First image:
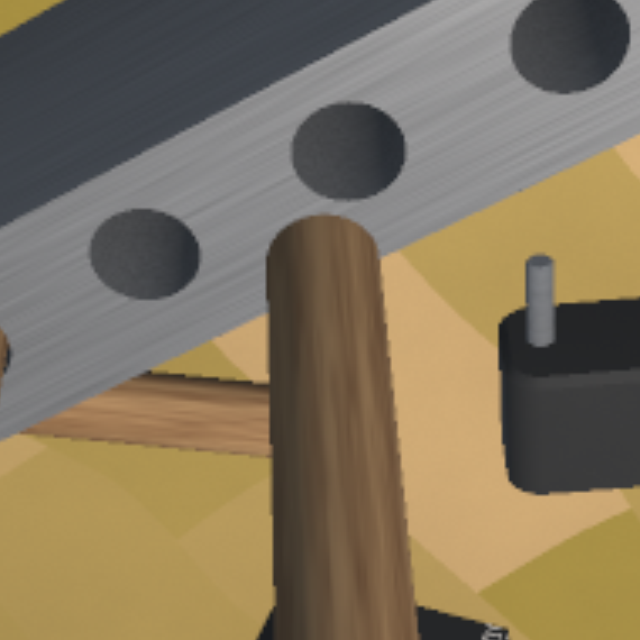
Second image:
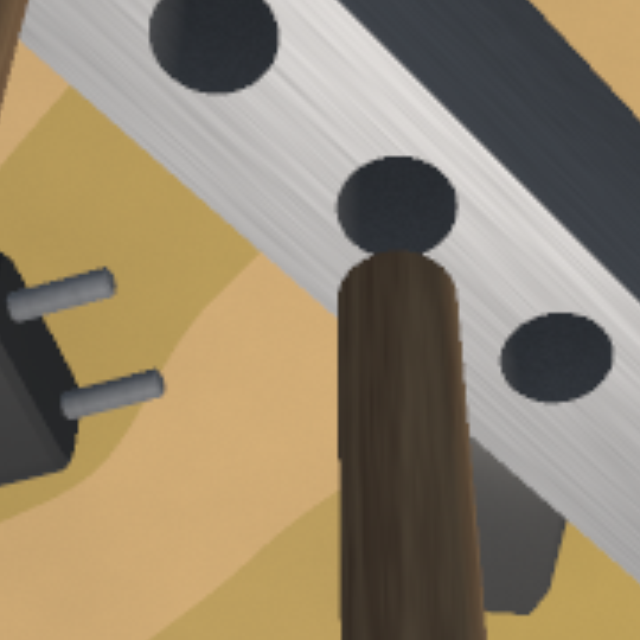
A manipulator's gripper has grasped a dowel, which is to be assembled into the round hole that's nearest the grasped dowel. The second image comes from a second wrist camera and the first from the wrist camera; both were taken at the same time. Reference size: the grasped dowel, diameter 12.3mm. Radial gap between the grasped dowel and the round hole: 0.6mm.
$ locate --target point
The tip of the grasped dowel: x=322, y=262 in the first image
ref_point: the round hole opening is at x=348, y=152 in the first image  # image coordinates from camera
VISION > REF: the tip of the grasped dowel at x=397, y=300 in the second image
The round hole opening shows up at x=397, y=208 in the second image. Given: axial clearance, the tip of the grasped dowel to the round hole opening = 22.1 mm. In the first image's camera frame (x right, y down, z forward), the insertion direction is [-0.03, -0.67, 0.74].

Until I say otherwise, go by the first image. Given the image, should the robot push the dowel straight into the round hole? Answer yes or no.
No. Shift the dowel 3 mm to the right. Then push it straight in.
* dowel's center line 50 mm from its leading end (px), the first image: x=344, y=594
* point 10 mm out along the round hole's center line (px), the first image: x=351, y=200
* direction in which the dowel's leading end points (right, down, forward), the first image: [-0.04, -0.67, 0.74]
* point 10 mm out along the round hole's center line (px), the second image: x=399, y=260
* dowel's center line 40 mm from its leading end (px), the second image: x=410, y=577
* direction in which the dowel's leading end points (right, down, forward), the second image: [-0.03, -0.69, 0.72]
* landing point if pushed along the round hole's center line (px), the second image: x=393, y=182
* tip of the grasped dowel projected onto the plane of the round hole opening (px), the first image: x=319, y=151
